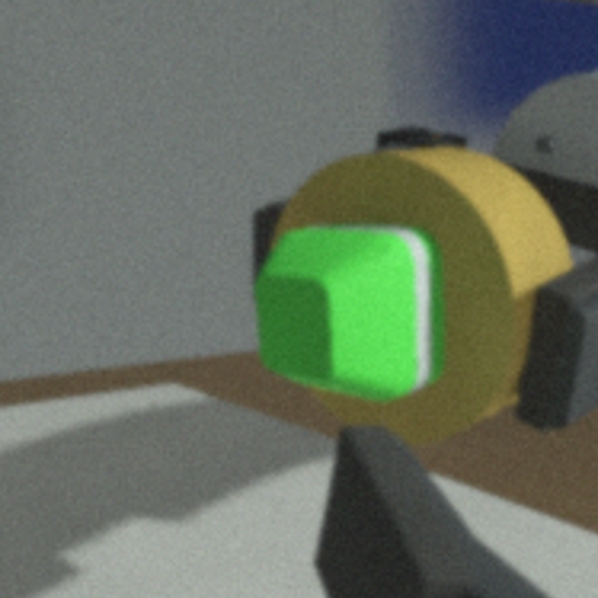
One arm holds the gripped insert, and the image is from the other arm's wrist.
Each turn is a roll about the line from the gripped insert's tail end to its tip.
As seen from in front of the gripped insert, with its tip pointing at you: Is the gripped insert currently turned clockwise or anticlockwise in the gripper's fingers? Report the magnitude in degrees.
11 deg anticlockwise
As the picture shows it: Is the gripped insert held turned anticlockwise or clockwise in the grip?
anticlockwise
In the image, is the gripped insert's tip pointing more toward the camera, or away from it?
toward
